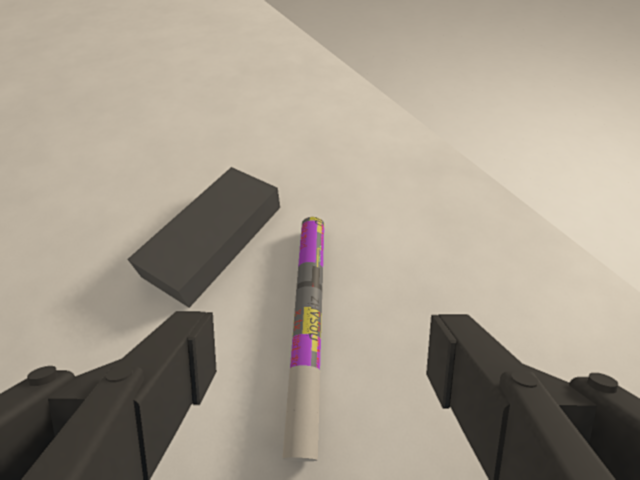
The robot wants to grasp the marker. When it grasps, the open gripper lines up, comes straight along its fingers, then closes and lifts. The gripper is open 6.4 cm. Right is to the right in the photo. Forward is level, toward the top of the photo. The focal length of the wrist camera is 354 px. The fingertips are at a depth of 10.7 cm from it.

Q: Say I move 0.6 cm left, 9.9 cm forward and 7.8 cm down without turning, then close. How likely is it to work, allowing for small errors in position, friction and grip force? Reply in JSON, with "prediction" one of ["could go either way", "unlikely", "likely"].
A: {"prediction": "could go either way"}

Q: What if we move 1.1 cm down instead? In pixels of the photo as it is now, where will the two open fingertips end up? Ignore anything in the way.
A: (223, 354) and (419, 357)
